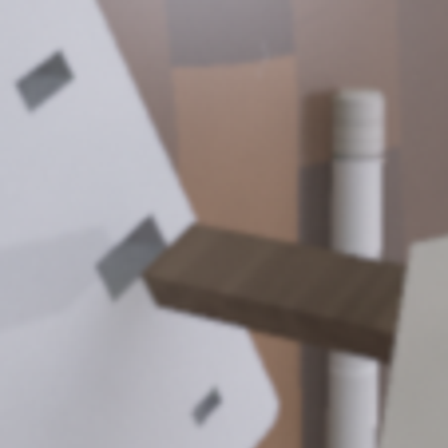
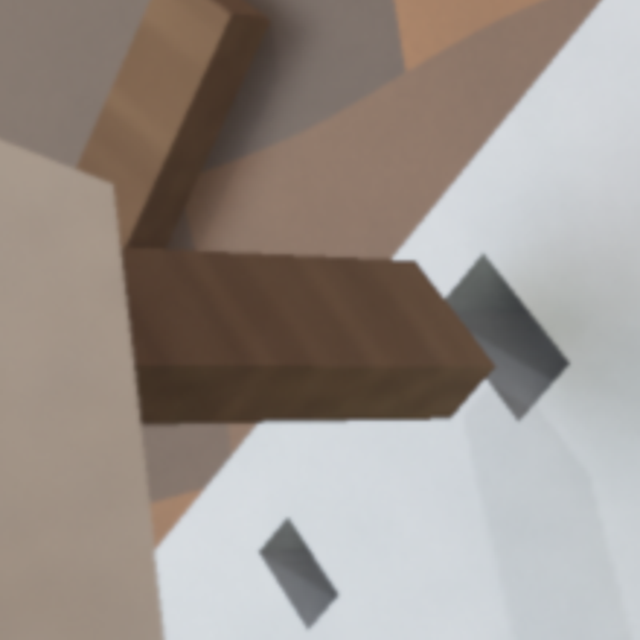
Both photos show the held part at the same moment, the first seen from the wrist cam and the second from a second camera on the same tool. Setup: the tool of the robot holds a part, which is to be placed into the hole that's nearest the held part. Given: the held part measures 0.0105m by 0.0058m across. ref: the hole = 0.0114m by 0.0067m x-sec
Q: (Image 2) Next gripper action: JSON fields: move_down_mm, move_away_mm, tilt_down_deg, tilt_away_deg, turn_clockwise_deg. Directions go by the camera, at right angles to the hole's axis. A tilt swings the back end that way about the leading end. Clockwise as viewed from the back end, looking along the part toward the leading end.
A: {"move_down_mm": -0.3, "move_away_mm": -0.2, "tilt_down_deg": 0, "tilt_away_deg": 0, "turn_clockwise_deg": 0}
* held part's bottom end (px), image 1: (172,263)
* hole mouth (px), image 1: (132,256)
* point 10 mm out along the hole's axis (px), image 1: (186,268)
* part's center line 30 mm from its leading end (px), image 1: (351,303)
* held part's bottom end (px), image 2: (435,339)
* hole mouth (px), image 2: (500,336)
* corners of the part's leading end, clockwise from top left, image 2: (418,260), (498,366), (452,419), (375,313)
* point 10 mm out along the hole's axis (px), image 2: (417,335)
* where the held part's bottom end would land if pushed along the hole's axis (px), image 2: (498,339)
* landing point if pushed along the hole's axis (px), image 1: (131,254)
